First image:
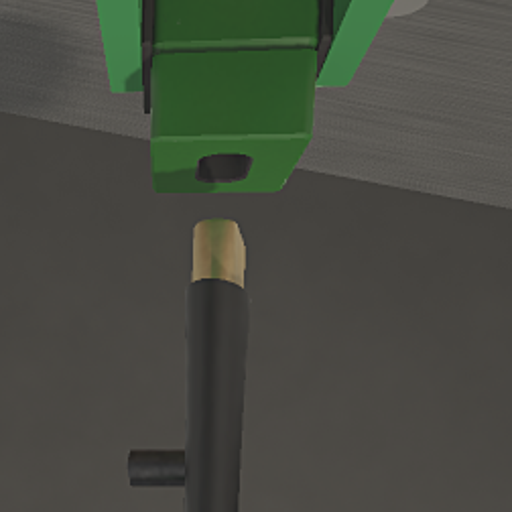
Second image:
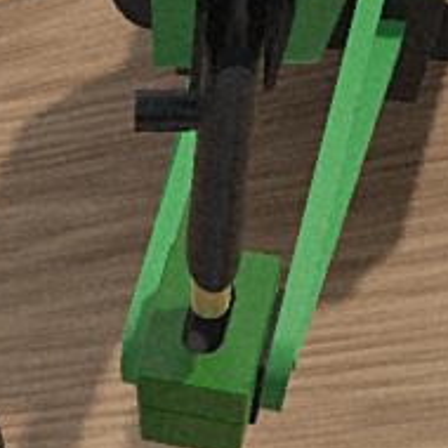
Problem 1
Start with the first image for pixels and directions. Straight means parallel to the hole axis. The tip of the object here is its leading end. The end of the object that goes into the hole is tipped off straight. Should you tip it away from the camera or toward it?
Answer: toward
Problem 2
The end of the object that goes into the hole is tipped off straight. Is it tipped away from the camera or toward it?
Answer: away
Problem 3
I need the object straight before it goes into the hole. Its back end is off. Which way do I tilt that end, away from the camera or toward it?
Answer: Away from the camera.
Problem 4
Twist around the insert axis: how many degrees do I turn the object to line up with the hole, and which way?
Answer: 13°, clockwise
